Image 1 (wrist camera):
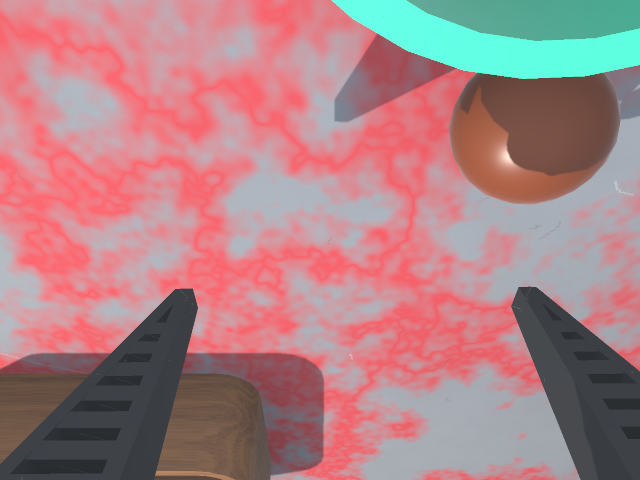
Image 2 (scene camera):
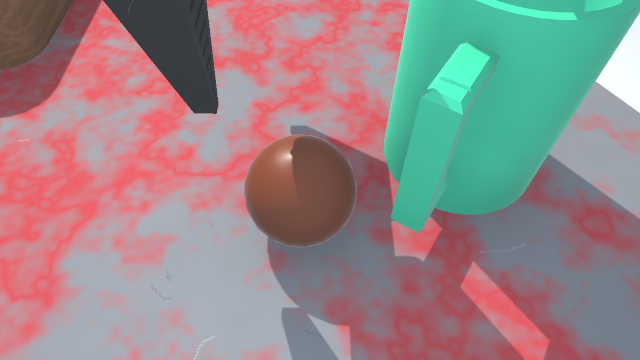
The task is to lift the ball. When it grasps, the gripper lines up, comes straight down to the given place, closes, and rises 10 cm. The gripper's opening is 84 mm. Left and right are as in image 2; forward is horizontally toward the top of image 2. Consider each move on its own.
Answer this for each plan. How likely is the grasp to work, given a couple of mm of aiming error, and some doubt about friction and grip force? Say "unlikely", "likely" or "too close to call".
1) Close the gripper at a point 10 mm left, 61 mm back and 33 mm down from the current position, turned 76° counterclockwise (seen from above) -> unlikely
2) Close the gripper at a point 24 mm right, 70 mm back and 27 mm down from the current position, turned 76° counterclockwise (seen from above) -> unlikely
